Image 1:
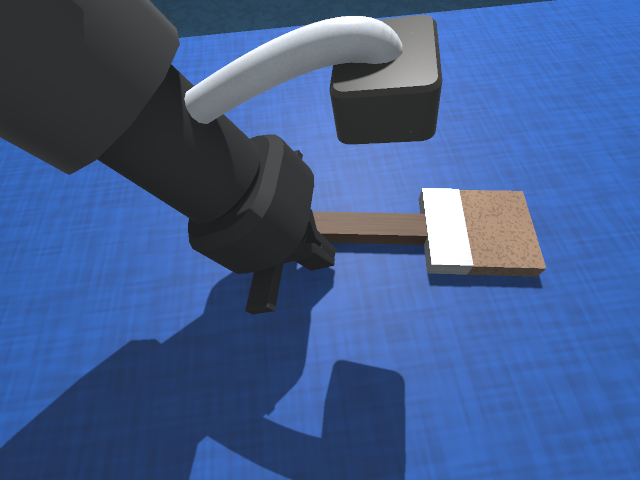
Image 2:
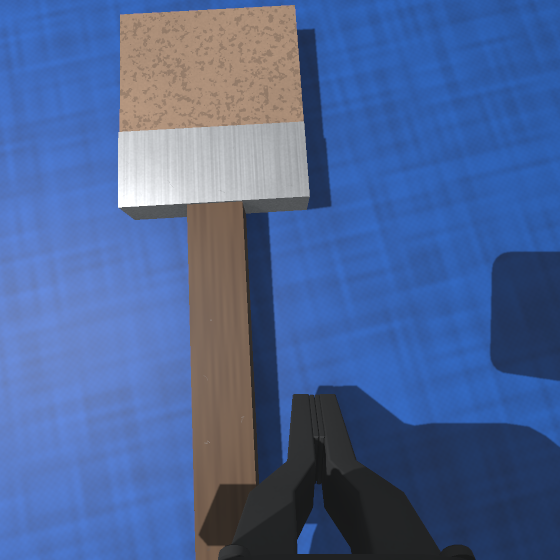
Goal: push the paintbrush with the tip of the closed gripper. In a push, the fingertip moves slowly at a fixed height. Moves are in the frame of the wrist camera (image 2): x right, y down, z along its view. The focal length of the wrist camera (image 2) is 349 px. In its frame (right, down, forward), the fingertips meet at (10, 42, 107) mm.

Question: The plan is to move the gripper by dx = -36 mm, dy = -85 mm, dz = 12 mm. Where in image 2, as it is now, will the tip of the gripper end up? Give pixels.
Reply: (203, 154)

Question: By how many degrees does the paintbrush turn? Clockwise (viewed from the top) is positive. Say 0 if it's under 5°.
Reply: 0

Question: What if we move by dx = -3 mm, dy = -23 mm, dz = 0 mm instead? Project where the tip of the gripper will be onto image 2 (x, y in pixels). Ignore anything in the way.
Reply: (304, 343)

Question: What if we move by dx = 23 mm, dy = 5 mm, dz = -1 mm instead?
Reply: (388, 436)
